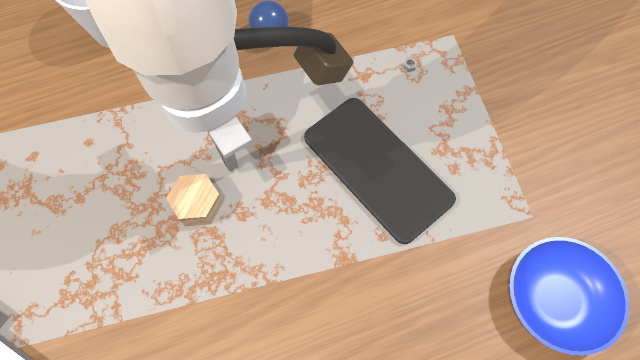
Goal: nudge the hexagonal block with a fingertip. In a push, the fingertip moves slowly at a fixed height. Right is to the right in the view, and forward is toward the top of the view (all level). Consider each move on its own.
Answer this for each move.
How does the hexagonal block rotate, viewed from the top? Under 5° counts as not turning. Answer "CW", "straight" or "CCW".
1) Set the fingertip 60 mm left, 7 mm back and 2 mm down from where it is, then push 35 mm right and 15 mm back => CW
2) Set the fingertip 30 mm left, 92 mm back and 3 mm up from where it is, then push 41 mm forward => straight
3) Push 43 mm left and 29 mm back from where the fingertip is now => CCW
